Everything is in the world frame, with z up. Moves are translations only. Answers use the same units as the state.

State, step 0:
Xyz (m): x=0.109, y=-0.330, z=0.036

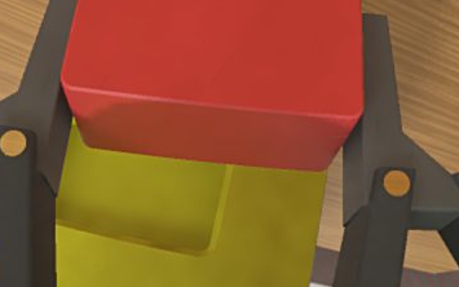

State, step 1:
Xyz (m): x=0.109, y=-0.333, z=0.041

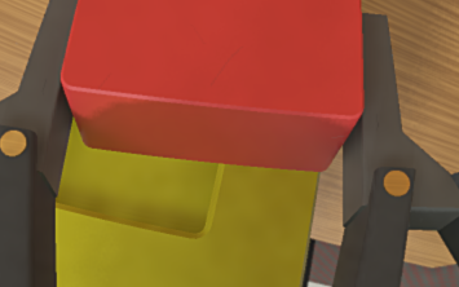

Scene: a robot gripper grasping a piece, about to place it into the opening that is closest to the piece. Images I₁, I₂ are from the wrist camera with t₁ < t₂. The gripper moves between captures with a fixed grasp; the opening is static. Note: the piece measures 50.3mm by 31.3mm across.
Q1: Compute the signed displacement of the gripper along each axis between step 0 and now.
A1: x=0.000, y=-0.003, z=0.005
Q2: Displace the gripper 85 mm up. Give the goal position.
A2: x=0.109, y=-0.333, z=0.126
